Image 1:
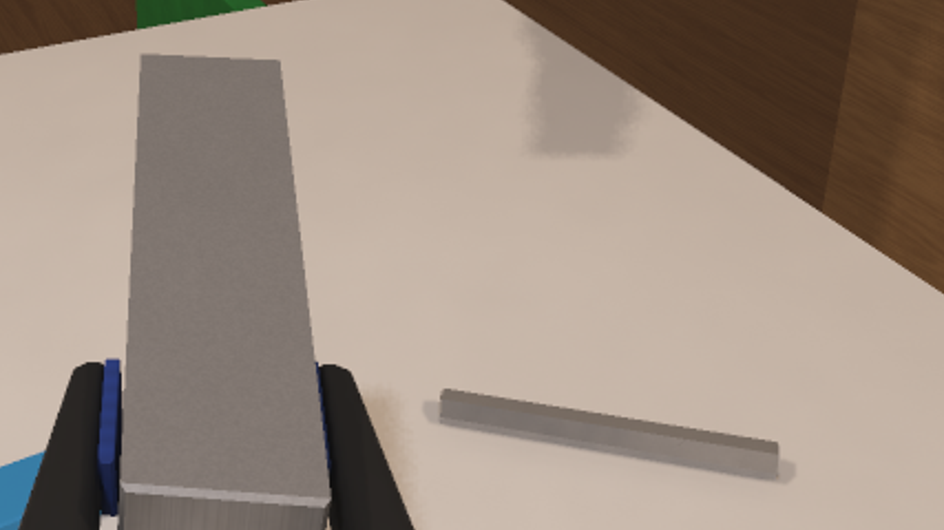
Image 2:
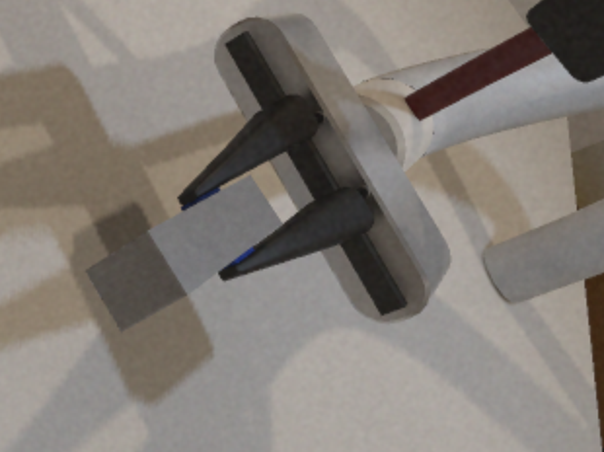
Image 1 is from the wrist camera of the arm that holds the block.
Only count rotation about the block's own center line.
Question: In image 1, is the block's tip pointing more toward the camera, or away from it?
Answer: away

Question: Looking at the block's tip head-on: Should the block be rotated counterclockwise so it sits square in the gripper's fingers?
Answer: no

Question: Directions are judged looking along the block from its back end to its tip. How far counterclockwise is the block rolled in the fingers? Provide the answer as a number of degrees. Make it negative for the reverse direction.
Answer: -5

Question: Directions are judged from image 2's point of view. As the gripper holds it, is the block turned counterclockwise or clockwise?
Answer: counterclockwise

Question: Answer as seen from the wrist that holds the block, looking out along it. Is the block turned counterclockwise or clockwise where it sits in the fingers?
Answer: clockwise
